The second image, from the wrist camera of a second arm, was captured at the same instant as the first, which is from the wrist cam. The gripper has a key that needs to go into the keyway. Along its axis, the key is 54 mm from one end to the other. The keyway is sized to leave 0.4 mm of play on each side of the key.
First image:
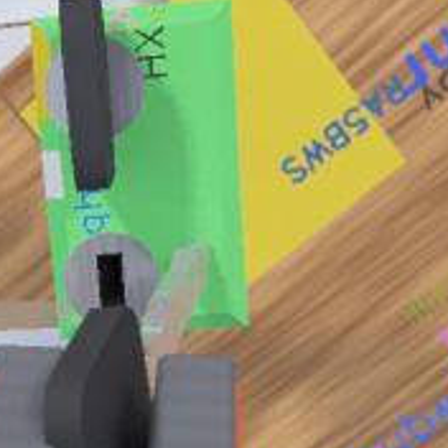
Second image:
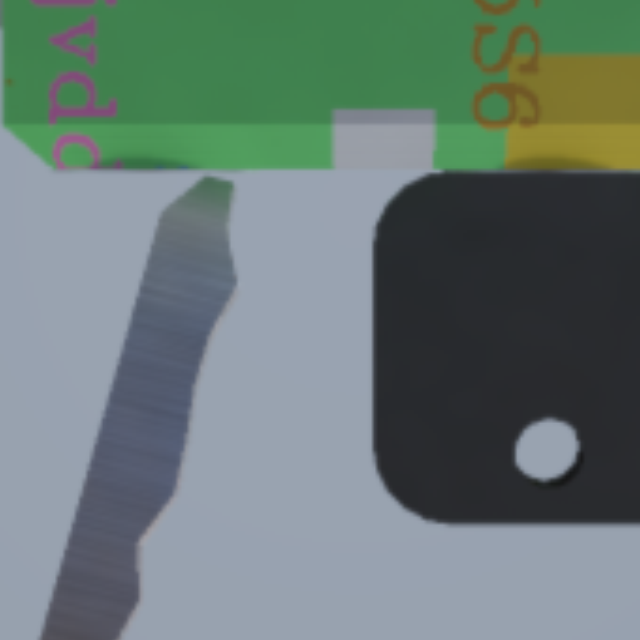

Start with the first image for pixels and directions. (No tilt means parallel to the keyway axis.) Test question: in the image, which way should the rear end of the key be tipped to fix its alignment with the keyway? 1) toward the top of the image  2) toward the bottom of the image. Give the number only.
1
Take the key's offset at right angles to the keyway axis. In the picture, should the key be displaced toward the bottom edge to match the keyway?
Yes
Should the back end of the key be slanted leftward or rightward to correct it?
It should be slanted rightward.
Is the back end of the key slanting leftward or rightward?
It slants leftward.
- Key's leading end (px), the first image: [199, 248]
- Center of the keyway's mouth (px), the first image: [111, 280]
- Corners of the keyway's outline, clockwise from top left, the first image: [96, 254], [121, 252], [126, 306], [100, 308]
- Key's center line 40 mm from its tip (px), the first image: [115, 416]
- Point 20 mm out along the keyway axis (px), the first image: [101, 312]
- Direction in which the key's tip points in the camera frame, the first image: [0.30, -0.55, 0.78]
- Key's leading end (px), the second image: [221, 183]
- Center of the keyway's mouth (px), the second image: [154, 169]
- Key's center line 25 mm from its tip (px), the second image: [115, 562]
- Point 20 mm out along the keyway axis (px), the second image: [154, 506]
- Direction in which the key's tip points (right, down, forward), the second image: [0.25, -0.94, 0.22]
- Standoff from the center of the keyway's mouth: 0.9 mm
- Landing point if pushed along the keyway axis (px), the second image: [221, 170]
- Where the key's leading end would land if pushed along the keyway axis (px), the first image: [198, 247]
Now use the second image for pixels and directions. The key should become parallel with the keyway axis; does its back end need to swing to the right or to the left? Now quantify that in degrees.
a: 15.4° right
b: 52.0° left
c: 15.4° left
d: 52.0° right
a
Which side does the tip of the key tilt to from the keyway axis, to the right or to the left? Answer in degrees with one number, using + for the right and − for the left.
+15.4
